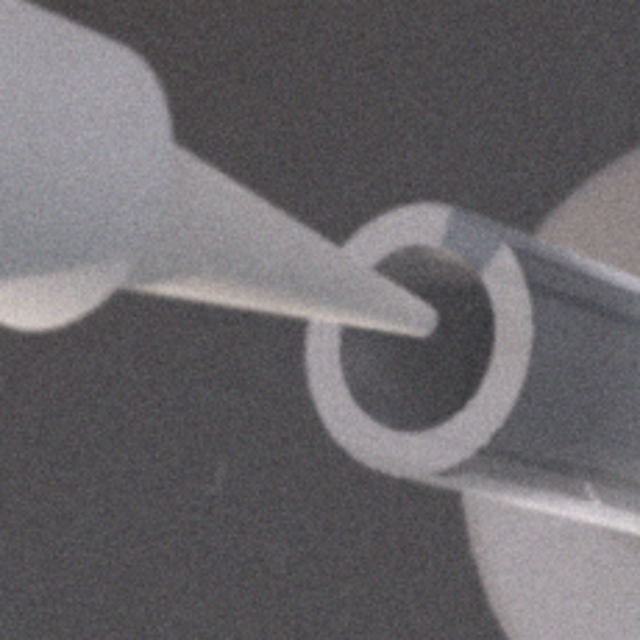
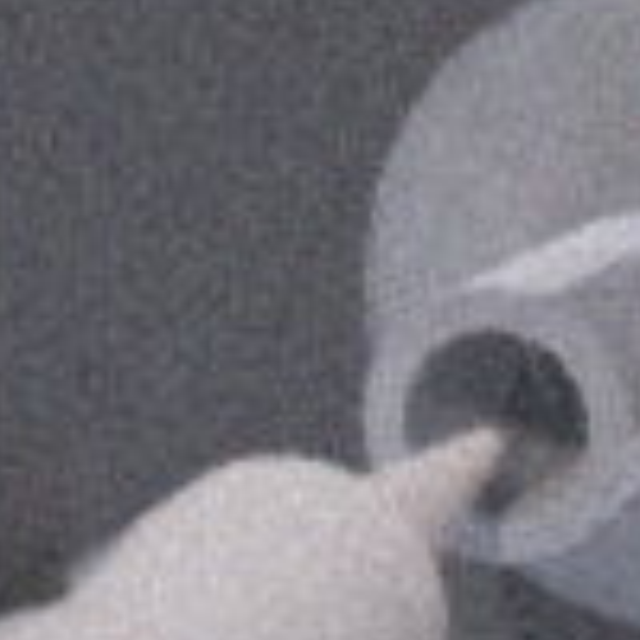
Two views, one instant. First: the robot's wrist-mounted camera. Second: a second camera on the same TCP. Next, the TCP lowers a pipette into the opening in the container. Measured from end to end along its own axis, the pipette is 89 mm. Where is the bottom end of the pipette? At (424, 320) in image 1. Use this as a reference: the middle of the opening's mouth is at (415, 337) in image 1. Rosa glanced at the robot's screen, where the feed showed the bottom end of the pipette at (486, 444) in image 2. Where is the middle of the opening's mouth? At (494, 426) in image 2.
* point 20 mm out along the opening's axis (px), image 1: (228, 278)
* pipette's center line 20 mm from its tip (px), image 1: (233, 247)

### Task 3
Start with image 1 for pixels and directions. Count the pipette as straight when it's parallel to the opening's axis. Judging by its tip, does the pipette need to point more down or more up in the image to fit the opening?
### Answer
up

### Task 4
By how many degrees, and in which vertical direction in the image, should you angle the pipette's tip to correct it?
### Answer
2° up
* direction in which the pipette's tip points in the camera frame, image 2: [0.27, -0.35, 0.90]
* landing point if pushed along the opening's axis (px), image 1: (426, 321)
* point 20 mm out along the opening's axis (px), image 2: (382, 499)
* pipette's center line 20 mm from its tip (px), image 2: (386, 531)

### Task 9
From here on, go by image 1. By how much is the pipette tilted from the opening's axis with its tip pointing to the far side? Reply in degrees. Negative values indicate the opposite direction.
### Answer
-2

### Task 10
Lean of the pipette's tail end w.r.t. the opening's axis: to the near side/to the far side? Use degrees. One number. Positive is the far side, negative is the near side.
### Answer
2

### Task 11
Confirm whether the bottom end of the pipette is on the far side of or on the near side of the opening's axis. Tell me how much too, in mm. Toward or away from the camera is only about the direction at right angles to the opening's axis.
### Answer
0.5 mm to the near side
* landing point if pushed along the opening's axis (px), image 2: (487, 444)

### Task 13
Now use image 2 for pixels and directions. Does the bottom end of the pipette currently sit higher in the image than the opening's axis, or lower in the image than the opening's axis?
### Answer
lower

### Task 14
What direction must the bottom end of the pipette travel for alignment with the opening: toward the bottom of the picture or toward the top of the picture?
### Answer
up
